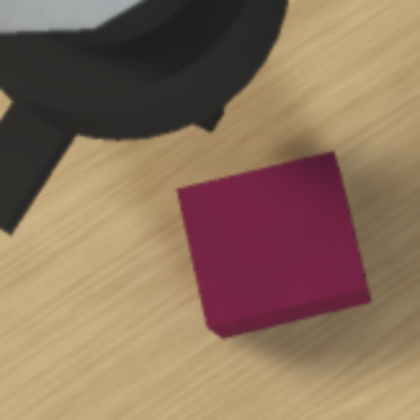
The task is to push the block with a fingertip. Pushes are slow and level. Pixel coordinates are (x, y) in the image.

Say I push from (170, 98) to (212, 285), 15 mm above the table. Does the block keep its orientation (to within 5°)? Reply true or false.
false
